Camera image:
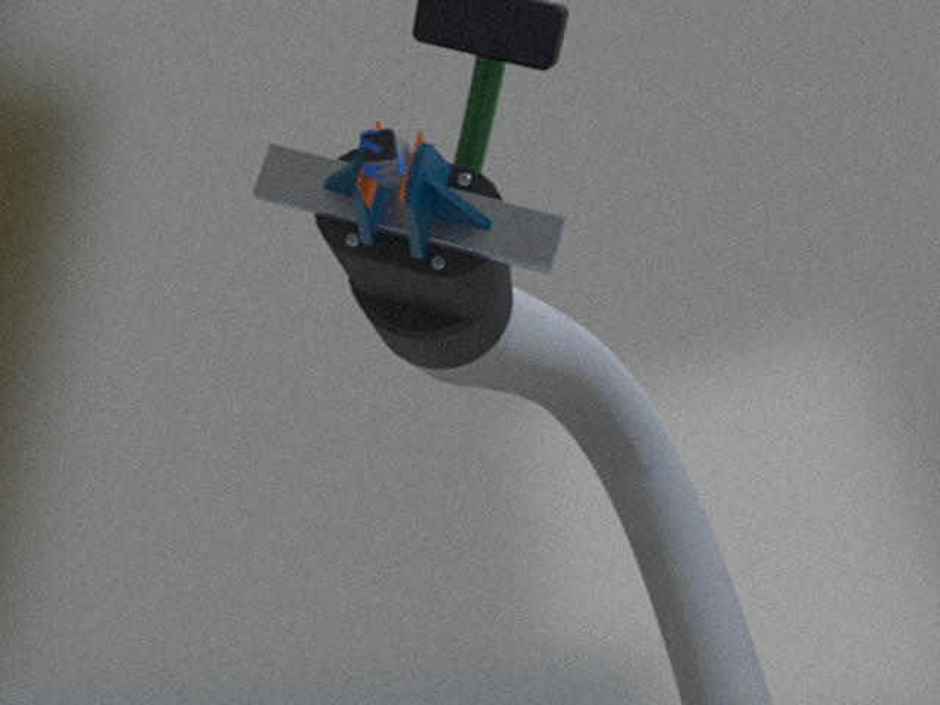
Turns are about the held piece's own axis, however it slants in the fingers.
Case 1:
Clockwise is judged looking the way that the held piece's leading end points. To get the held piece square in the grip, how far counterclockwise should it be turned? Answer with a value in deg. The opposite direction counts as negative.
20
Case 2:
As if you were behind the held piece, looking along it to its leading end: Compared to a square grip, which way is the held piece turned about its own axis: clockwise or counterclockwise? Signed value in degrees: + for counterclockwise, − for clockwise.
-20
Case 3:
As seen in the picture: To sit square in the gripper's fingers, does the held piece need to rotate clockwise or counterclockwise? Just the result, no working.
Clockwise
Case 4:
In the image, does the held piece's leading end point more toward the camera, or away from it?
Toward
